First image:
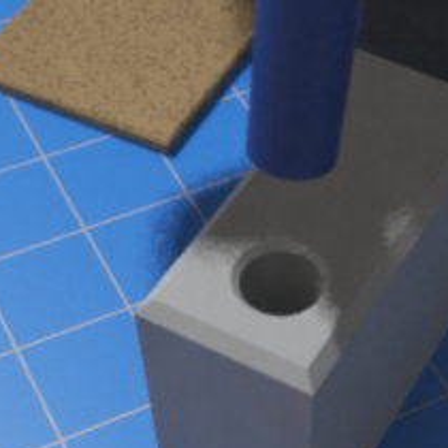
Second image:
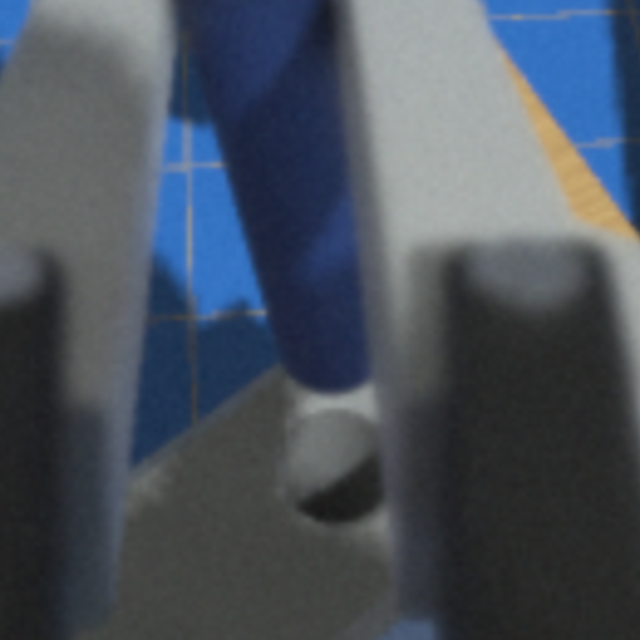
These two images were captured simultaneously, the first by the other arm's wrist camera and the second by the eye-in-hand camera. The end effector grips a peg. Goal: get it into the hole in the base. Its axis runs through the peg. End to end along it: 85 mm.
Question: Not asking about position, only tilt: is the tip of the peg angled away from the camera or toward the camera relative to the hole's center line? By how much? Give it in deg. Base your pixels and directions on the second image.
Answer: 5° away

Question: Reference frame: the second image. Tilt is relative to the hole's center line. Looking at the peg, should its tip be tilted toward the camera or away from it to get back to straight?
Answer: toward

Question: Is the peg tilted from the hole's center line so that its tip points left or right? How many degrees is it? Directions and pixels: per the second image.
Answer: 7° right

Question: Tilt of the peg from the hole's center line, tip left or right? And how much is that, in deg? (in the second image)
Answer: 7° right

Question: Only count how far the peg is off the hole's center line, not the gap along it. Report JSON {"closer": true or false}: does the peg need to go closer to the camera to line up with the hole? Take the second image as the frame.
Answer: {"closer": true}

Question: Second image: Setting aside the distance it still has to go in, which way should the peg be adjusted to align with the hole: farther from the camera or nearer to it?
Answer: Nearer
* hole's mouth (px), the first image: [281, 277]
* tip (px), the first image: [291, 151]
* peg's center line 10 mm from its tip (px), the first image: [302, 65]
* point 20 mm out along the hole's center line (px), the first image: [282, 151]
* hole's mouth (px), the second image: [336, 460]
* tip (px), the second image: [334, 336]
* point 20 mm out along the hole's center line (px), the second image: [343, 349]
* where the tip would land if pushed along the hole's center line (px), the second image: [328, 450]
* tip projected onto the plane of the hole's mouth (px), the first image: [289, 281]

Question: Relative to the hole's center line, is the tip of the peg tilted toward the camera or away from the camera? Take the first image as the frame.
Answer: toward

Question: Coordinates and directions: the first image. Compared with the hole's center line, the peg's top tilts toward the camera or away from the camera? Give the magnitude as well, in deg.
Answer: 7° away

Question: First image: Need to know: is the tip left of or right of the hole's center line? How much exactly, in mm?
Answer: 1.0 mm right

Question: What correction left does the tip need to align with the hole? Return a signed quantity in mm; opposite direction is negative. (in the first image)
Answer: 1.0
